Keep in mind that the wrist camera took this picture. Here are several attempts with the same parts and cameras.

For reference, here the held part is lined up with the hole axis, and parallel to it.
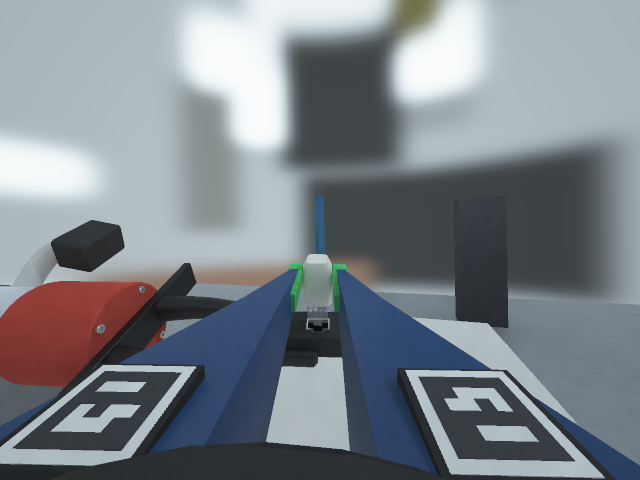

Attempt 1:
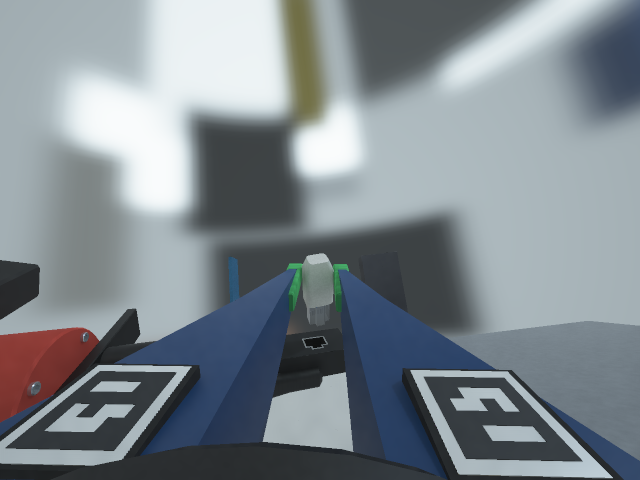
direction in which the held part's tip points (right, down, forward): [0.00, 0.88, 0.47]
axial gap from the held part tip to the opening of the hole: 13.3 mm

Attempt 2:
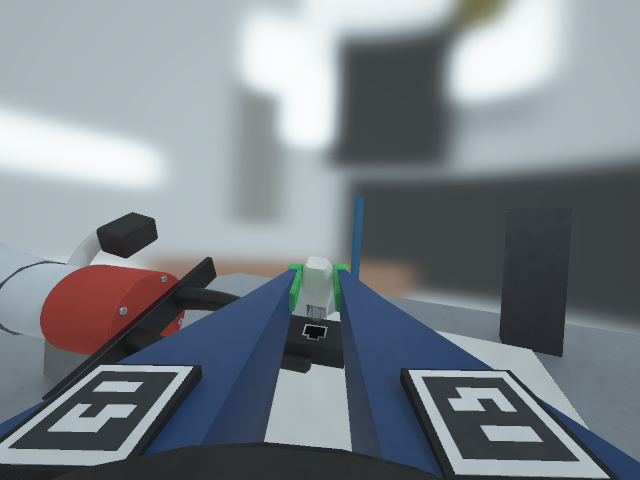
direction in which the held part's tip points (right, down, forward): [0.00, 0.80, 0.60]
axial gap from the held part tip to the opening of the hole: 7.8 mm

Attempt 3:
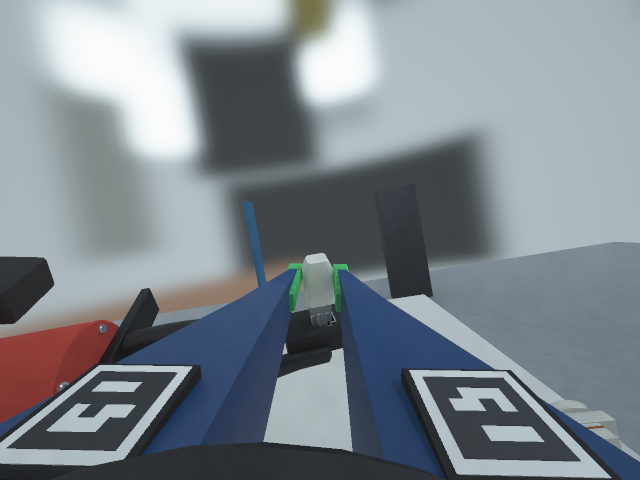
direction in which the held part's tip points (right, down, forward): [0.06, 0.89, 0.45]
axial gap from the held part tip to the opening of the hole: 0.4 mm

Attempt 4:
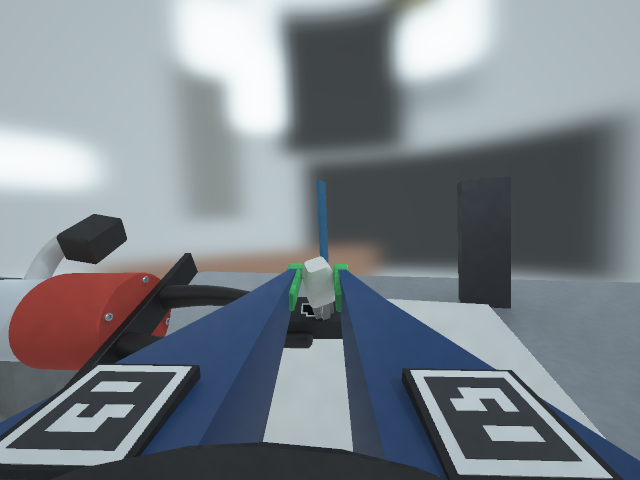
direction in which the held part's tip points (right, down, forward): [0.10, 0.76, 0.64]
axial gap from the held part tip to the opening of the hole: 1.2 mm

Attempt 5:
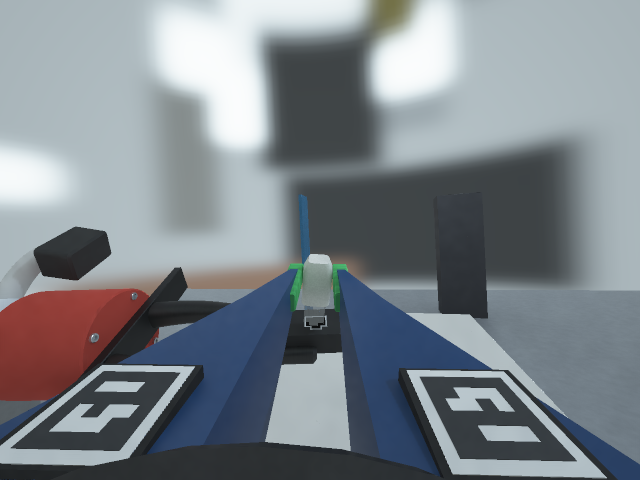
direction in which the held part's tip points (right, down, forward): [-0.08, 0.88, 0.47]
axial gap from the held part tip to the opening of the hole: 5.8 mm

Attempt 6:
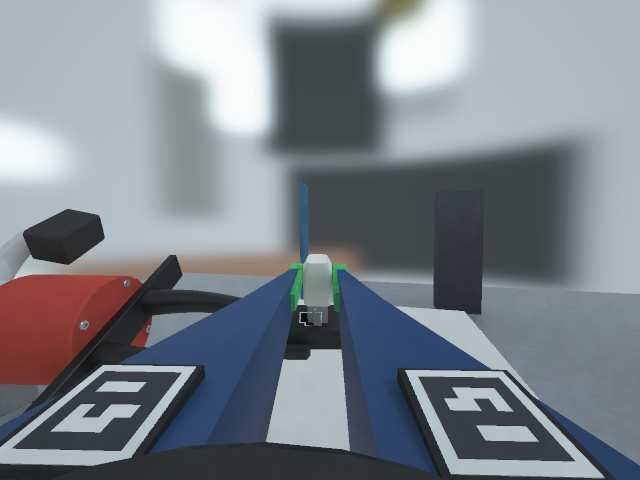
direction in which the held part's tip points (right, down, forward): [0.00, 0.88, 0.47]
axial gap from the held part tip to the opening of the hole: 2.0 mm
